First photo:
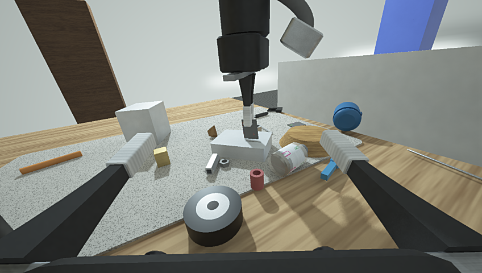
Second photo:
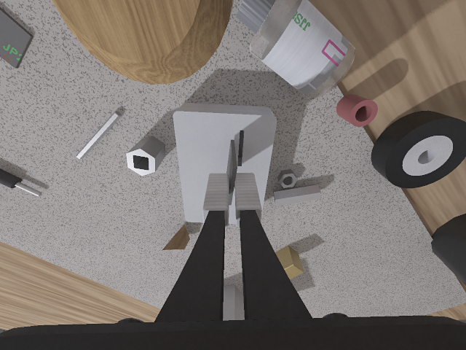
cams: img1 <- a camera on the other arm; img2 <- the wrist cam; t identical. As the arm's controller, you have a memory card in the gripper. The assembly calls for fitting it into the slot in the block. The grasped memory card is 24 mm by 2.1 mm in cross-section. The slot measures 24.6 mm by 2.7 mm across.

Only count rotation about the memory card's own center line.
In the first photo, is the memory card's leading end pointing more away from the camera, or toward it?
away
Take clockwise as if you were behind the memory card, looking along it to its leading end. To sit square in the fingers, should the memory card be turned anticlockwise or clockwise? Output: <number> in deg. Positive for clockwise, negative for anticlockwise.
-8
